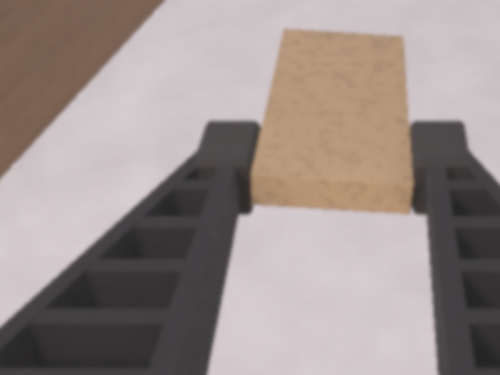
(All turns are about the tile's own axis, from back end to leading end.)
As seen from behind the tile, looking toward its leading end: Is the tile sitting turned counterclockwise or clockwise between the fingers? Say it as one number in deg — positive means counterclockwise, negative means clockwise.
-4

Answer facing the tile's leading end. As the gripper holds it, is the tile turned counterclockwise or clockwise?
Counterclockwise
